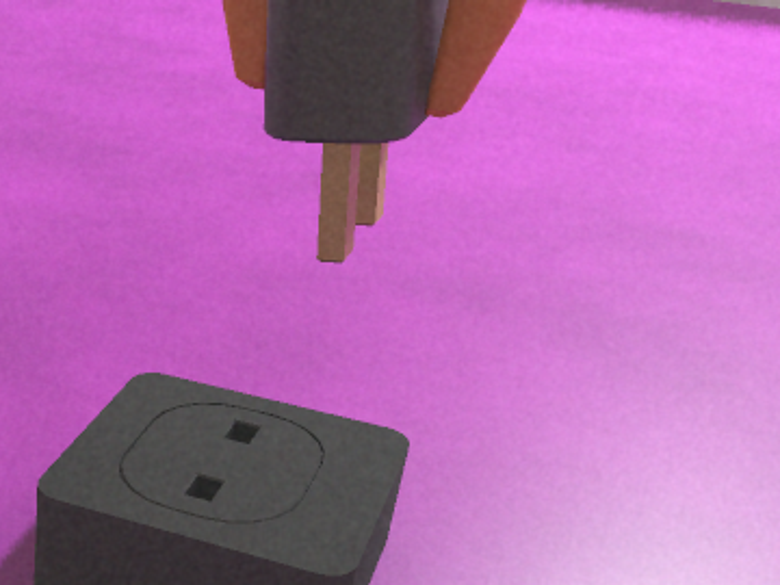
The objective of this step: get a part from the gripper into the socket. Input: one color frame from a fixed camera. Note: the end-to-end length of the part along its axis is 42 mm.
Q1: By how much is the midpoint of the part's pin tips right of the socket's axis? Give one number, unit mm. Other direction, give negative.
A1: 15.1
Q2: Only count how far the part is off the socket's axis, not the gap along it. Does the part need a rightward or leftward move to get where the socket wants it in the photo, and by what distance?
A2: Leftward, 15.1 mm
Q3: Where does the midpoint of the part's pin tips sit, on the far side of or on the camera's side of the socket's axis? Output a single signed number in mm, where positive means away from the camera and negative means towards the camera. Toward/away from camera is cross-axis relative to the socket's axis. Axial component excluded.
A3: -3.3
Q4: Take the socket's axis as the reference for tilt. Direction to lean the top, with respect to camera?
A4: Toward the camera.
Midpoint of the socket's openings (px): (223, 458)
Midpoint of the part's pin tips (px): (351, 238)
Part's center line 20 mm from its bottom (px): (360, 103)
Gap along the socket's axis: 44.0 mm
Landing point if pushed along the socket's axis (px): (306, 480)
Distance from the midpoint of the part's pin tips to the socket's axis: 15.5 mm
